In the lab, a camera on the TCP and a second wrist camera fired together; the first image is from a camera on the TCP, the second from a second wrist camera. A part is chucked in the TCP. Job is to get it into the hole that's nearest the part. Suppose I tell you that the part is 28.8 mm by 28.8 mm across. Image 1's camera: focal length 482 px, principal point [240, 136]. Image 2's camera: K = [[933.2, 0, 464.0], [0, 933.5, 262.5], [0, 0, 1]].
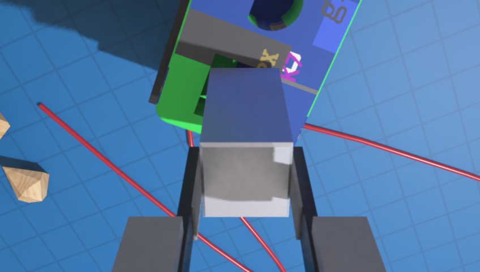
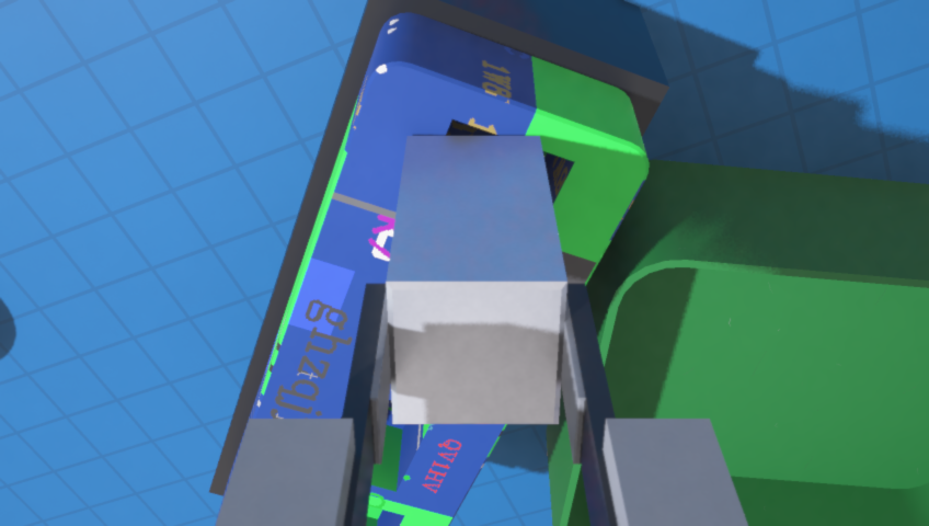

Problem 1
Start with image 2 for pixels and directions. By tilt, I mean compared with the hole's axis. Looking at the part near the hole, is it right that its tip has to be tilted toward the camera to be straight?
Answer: Yes

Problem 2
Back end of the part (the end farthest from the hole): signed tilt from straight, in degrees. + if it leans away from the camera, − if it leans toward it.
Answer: -6°

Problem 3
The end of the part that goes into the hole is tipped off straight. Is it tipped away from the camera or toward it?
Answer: away

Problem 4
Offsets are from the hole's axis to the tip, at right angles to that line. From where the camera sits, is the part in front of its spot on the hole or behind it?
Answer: in front

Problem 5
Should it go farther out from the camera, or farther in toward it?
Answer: Farther out from the camera, 0.9 mm.

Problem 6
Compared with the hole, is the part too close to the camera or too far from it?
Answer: Too close

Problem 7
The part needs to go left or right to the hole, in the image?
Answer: Right

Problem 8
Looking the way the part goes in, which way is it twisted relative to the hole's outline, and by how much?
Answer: Counterclockwise, 21°

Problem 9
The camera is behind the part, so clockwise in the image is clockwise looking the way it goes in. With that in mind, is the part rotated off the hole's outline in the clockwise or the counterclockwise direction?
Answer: It's rotated off in the counterclockwise direction.
